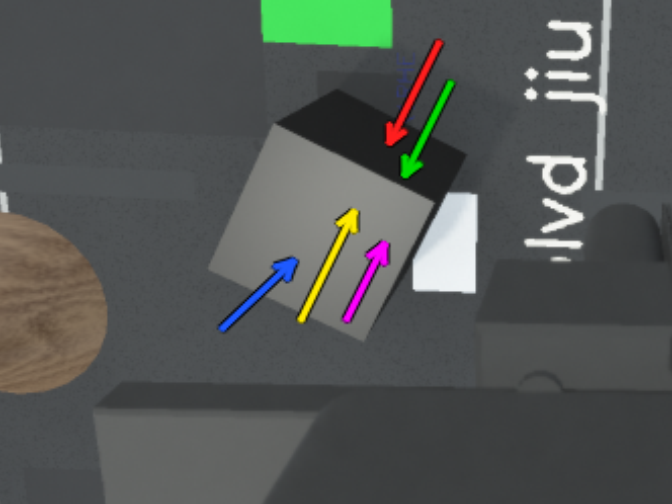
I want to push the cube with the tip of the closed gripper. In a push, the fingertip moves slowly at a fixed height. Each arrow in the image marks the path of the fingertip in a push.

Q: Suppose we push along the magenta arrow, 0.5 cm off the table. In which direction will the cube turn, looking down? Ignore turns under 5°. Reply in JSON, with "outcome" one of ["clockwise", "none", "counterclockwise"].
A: {"outcome": "counterclockwise"}
